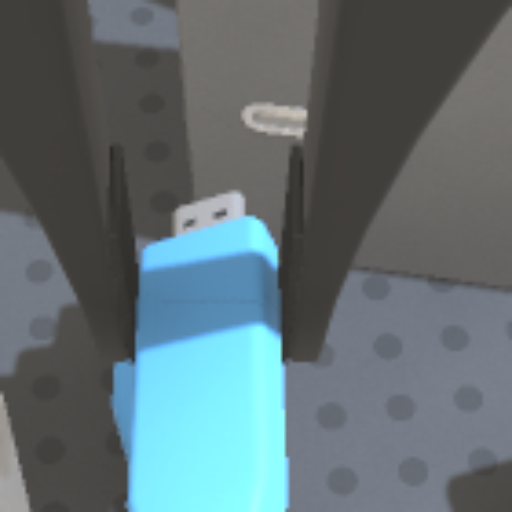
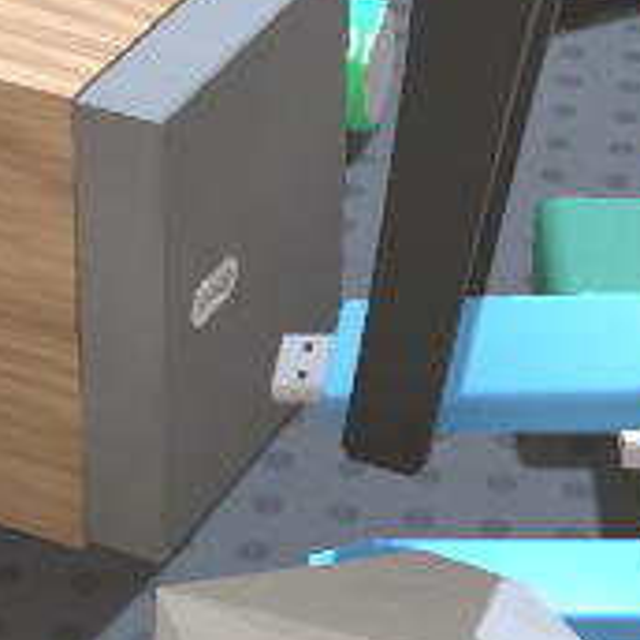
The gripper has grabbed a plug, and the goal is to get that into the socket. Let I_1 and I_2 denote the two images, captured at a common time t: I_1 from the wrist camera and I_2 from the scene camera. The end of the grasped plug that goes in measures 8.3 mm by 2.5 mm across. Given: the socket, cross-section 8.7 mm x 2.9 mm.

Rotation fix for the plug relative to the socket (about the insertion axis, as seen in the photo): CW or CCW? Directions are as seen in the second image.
CW

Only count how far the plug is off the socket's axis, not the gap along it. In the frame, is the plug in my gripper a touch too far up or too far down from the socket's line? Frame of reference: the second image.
down

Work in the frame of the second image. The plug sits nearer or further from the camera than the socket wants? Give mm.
Nearer, 4.5 mm.

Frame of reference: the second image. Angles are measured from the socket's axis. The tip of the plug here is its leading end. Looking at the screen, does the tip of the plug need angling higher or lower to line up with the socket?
Higher

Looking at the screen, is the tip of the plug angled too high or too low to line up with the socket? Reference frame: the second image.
Too low

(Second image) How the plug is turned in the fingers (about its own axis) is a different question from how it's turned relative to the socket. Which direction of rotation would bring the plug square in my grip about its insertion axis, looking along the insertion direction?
Clockwise
